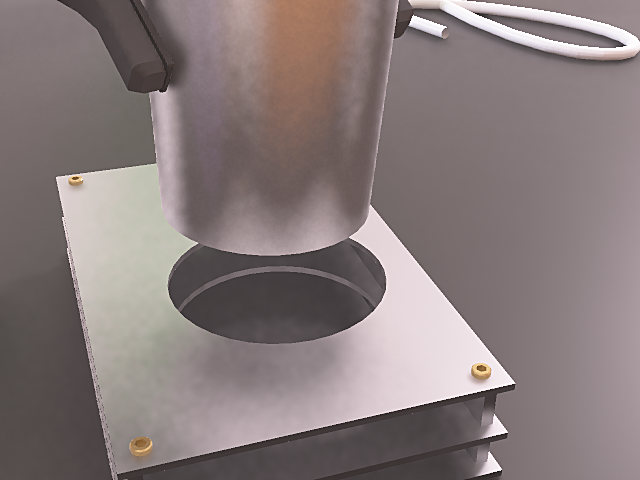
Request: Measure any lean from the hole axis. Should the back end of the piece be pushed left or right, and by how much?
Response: Left, 2°

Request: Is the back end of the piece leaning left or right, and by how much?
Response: Right, 2°

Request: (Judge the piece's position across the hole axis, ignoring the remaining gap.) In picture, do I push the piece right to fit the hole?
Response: Yes

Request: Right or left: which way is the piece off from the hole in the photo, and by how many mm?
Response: Left, 2 mm
